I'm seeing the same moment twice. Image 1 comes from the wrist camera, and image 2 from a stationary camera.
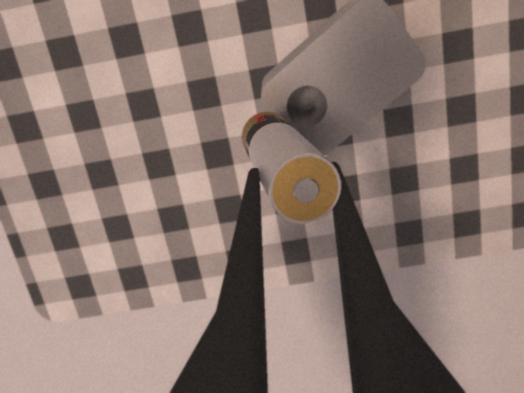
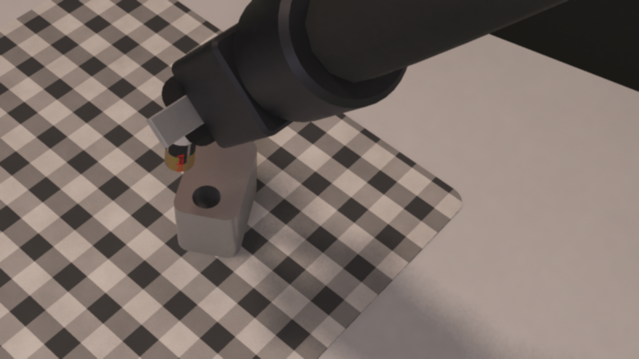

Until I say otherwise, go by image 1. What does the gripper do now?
Tilt the gripped item's rear end 9° left, pivoting on its tip. Shift the gripped item 19.4 mm right and 2.3 mm up in the image. Then push it straight in.
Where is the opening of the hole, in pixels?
[306, 106]
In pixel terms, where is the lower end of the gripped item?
[266, 136]
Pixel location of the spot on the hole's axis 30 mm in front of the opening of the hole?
[312, 117]
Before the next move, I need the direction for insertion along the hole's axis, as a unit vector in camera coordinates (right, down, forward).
[0.01, -0.33, 0.94]
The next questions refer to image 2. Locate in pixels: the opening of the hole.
[206, 196]
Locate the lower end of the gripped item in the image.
[179, 161]
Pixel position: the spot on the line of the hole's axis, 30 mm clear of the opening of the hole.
[204, 170]
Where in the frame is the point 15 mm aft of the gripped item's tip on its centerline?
[180, 144]
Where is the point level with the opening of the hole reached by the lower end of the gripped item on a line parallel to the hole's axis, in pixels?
[184, 213]
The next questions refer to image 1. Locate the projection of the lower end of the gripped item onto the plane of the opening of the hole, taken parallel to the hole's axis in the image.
[266, 111]
